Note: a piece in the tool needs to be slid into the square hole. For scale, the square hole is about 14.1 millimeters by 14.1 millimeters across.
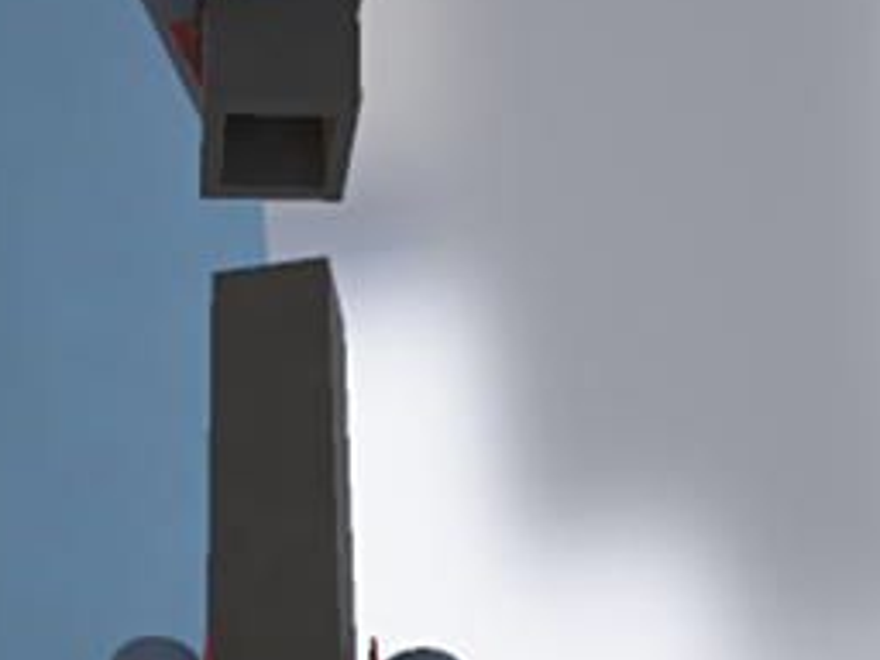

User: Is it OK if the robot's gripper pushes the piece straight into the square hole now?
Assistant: No. Tilt the piece's back end 3 deg farther from the camera, pivoting on its tip. Turn it 15 deg clockwise, as seen from its back end. Shift the piece 5 mm farther from the camera. Then push it straight in.
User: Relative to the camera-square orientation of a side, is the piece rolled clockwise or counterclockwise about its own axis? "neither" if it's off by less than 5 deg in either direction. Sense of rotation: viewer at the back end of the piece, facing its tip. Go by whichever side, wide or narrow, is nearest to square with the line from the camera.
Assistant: Counterclockwise
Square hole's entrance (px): (276, 152)
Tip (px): (279, 299)
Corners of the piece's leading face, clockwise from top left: (210, 272), (328, 254), (345, 325), (235, 340)
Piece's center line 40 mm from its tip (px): (283, 599)
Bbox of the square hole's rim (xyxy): [219, 113, 337, 188]
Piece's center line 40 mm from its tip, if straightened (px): (278, 606)
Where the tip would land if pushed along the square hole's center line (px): (280, 125)
